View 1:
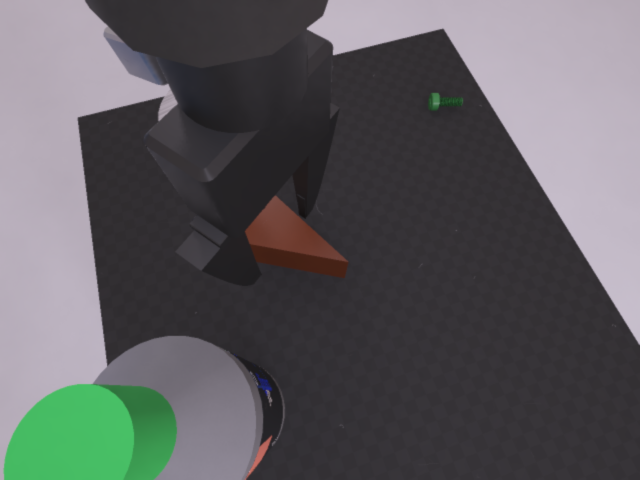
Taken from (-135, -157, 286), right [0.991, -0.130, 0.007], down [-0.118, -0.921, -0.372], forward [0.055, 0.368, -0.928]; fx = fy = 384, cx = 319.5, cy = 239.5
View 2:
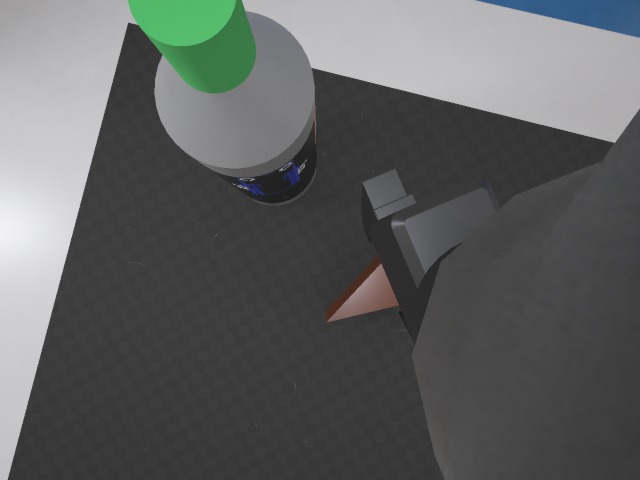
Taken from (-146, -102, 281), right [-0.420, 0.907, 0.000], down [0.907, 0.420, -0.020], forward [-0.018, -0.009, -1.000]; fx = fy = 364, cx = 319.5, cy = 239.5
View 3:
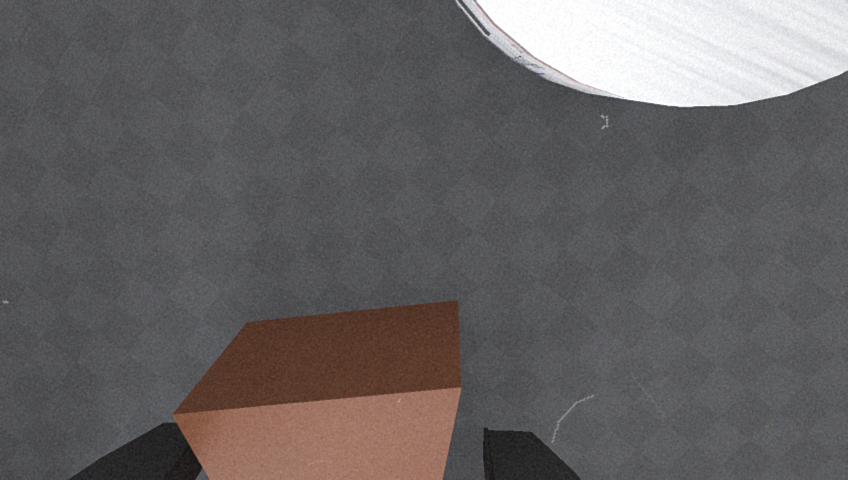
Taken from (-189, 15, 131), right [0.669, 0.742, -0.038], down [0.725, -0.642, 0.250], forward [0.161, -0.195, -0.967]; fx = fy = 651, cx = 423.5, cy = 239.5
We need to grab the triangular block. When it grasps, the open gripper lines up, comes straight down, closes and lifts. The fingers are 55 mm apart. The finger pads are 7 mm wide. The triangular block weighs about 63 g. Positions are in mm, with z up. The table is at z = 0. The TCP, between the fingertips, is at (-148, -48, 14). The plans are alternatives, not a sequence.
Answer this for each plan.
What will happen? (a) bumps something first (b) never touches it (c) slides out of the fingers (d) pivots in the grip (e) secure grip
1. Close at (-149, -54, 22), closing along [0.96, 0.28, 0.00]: e
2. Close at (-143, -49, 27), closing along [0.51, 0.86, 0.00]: e
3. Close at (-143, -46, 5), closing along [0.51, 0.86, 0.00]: e
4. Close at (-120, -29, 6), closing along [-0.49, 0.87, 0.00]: b
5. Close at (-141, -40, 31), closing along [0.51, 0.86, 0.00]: e
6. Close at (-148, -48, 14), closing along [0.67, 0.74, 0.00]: e
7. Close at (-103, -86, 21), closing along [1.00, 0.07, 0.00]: b
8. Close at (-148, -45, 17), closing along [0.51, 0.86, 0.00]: e
